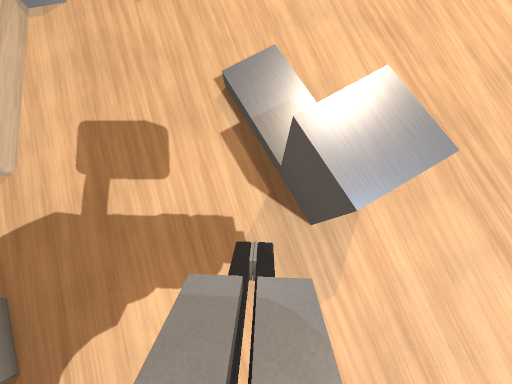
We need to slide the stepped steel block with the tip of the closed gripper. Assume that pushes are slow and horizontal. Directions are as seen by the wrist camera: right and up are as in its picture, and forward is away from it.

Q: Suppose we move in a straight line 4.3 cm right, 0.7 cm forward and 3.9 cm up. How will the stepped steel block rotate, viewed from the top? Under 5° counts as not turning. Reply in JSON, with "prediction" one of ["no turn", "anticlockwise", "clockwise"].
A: {"prediction": "anticlockwise"}
